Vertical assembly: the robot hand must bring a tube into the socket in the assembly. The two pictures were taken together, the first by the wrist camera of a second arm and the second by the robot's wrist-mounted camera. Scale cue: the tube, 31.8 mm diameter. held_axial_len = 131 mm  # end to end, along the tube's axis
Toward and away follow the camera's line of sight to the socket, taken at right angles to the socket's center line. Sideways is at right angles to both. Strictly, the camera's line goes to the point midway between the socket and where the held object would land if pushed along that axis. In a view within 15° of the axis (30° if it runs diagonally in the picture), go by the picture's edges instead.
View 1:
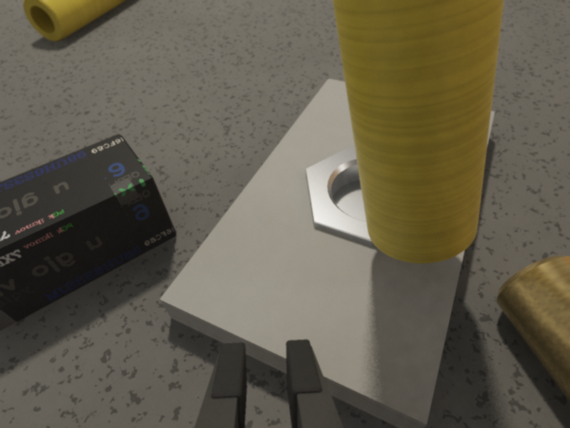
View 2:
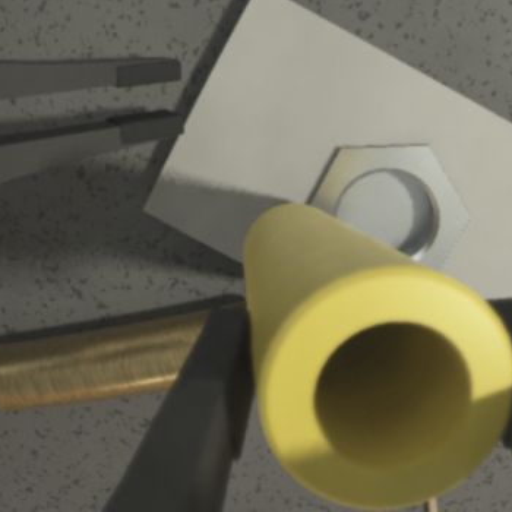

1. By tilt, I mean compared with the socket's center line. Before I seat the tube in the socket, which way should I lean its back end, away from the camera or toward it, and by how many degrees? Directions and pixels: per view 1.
Toward the camera, by 2 degrees.
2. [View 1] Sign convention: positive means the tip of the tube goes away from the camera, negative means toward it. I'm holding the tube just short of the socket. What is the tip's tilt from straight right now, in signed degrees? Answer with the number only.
-2
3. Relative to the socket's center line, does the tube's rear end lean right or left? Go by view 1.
left
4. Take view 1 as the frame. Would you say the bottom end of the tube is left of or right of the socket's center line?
right
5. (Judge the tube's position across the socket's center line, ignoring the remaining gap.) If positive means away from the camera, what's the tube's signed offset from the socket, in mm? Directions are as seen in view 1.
-24.7 mm
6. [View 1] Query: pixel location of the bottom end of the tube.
(419, 223)
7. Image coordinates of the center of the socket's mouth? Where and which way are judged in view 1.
(373, 187)
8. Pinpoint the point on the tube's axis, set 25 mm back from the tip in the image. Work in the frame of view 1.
(418, 156)
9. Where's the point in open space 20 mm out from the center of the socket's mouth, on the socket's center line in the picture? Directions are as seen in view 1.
(380, 146)
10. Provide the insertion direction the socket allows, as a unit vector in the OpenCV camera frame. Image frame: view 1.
[0.05, 0.66, 0.75]
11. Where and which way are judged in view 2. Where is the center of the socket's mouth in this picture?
(386, 220)
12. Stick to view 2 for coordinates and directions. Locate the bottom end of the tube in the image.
(294, 254)
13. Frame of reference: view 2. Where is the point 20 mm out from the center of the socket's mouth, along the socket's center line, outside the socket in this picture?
(393, 239)
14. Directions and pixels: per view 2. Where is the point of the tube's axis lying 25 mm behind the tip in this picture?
(302, 266)
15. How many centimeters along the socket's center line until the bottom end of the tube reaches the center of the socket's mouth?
1.34 cm
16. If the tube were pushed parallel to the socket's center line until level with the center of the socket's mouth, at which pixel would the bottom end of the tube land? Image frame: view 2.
(295, 241)
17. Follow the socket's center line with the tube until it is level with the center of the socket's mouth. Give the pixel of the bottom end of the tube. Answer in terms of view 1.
(410, 248)
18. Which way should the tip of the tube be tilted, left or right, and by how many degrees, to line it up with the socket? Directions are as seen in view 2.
Right, 8 degrees
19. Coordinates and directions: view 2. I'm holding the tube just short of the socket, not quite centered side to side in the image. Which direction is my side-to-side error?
Leftward.
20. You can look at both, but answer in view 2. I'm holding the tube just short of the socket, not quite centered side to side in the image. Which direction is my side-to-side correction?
Rightward.
